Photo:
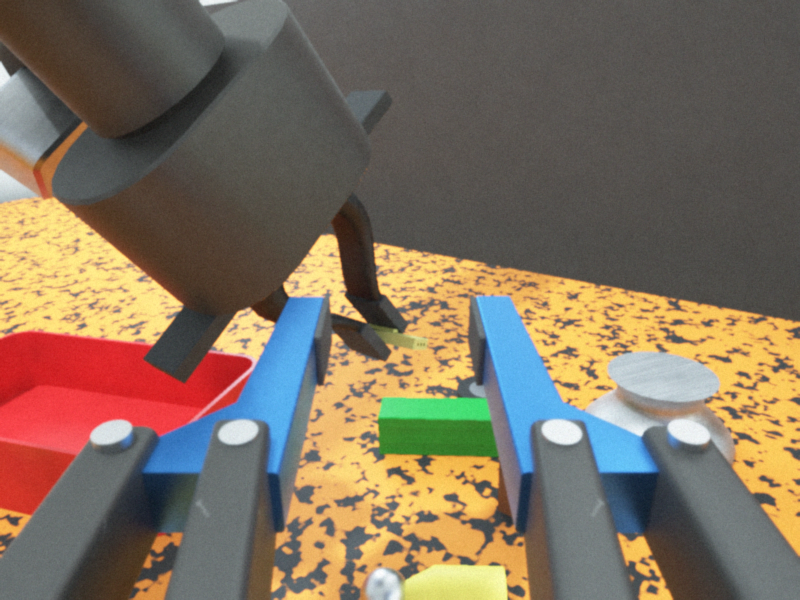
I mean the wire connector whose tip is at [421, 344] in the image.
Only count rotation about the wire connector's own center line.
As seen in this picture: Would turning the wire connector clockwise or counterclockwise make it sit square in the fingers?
clockwise

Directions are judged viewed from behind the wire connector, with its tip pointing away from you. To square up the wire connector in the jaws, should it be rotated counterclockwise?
yes
